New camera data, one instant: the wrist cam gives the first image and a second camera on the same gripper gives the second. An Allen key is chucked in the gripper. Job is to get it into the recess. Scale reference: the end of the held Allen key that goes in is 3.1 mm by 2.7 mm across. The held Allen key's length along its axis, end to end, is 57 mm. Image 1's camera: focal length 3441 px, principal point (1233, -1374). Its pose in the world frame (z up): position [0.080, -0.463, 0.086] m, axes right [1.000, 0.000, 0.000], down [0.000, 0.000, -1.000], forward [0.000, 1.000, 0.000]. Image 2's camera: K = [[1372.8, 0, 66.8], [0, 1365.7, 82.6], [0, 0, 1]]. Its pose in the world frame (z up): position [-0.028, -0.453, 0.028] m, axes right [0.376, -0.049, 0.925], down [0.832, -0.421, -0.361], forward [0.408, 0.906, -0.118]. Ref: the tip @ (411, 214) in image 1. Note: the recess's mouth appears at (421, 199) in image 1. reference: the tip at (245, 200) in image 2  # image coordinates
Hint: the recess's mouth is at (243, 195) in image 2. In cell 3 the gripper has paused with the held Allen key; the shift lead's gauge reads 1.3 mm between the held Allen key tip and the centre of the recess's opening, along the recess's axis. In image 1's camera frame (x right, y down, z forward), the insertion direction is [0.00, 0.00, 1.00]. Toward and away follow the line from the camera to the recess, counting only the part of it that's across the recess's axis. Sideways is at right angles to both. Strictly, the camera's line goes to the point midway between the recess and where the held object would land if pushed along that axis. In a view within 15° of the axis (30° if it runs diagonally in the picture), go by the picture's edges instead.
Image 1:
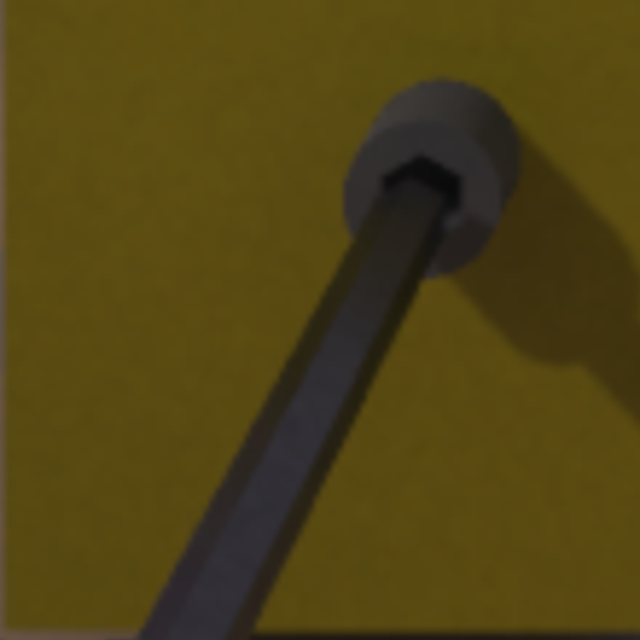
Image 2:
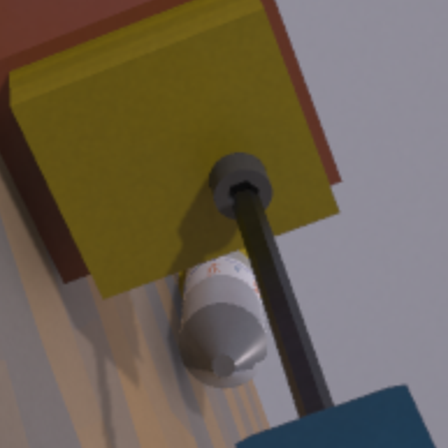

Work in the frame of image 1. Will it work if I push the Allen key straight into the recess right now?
Yes. It's lined up and straight, so slide it straight in.
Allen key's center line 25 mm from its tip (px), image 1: (223, 580)
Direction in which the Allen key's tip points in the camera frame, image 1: [0.00, 0.00, 1.00]
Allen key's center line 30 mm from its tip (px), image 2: (305, 377)
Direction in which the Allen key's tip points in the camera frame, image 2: [-0.05, -0.42, 0.90]
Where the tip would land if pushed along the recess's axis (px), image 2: (243, 194)
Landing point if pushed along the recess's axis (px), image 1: (419, 198)
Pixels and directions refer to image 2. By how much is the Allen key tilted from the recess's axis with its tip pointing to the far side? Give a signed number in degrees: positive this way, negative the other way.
0
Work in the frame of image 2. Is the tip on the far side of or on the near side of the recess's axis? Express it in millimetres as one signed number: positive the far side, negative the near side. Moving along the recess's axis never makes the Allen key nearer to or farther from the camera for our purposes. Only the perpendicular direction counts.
-0.1
